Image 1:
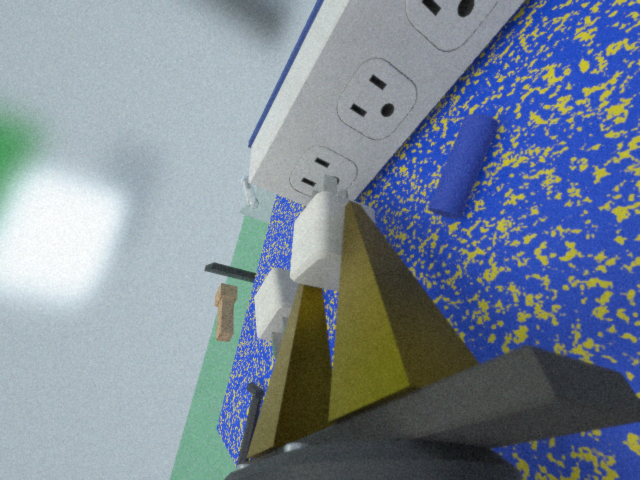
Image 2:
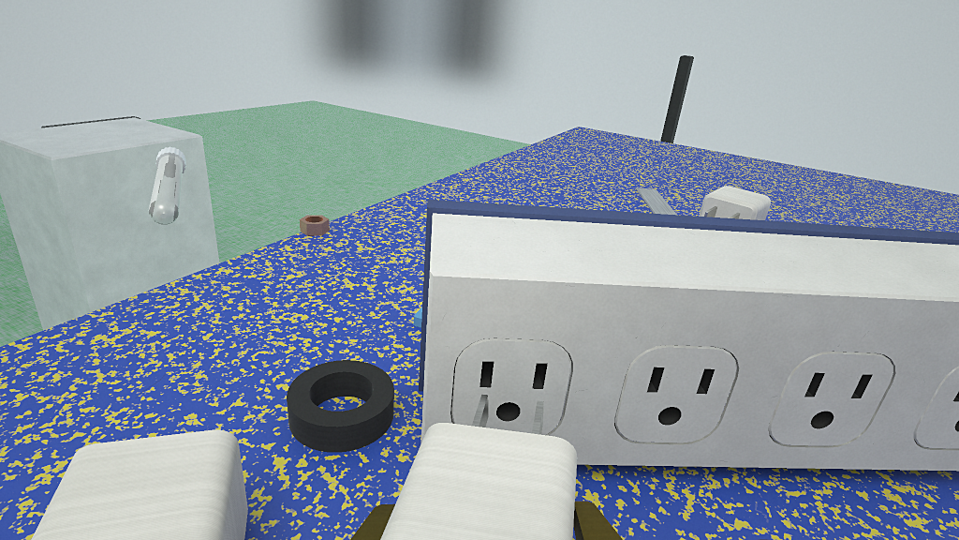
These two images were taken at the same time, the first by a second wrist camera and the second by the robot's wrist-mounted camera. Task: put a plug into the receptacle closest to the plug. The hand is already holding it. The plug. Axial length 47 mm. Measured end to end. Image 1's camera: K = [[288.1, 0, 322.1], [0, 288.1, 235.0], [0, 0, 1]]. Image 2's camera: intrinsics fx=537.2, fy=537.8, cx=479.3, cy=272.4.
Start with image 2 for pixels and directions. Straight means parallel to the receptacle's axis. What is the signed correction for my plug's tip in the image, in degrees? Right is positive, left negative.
-14.9°
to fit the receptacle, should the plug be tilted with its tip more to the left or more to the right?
left
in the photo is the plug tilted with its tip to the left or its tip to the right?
right
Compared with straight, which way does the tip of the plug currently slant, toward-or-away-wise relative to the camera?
Away from the camera
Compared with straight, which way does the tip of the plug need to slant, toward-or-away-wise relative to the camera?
Toward the camera
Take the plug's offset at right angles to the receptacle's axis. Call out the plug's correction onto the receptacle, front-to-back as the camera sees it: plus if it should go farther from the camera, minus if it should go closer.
-4.2 mm
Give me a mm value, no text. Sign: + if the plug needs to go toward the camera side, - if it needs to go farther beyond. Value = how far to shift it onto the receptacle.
4.2
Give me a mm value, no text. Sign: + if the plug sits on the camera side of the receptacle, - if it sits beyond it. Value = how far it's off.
-4.2
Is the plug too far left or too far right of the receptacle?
left
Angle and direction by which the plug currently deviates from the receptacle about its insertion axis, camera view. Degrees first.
6.0° counterclockwise
